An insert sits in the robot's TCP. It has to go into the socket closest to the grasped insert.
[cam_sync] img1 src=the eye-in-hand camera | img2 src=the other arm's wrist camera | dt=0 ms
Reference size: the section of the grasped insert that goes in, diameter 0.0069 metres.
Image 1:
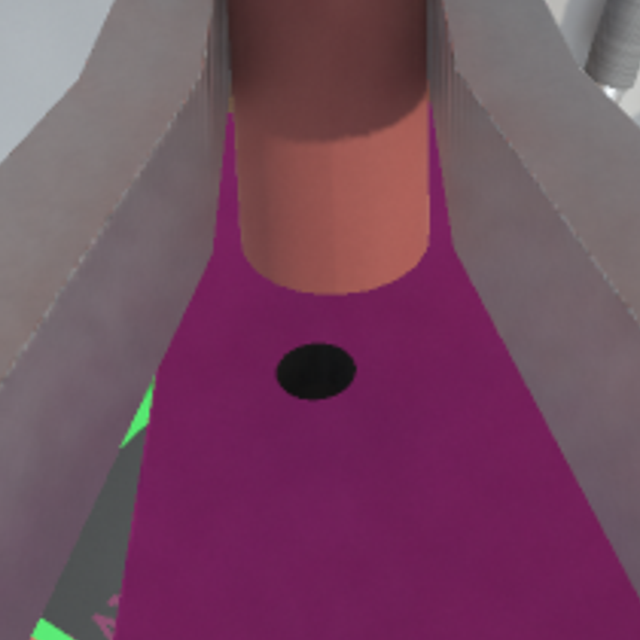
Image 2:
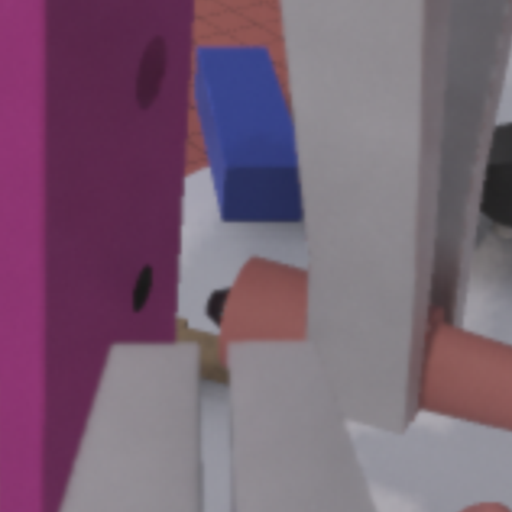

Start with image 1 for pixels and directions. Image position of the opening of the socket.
(315, 370)
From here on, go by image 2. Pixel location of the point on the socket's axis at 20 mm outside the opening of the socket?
(262, 321)
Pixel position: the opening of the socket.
(142, 288)
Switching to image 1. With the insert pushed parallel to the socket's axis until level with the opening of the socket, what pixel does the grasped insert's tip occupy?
(343, 388)
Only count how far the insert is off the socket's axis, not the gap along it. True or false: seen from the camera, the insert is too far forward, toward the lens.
True
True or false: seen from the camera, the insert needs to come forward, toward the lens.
False
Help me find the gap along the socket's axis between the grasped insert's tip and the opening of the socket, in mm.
12
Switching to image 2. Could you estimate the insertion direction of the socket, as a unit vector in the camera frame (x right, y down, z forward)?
[-0.93, -0.23, 0.30]
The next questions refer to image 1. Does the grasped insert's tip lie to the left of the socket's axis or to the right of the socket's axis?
Right
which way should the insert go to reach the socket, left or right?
left
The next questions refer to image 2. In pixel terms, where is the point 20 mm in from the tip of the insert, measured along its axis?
(335, 338)
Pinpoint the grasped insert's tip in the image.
(211, 303)
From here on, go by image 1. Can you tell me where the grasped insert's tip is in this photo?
(336, 277)
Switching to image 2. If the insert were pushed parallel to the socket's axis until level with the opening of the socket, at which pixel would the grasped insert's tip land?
(136, 283)
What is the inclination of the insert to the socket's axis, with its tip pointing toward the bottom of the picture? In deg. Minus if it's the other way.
-1
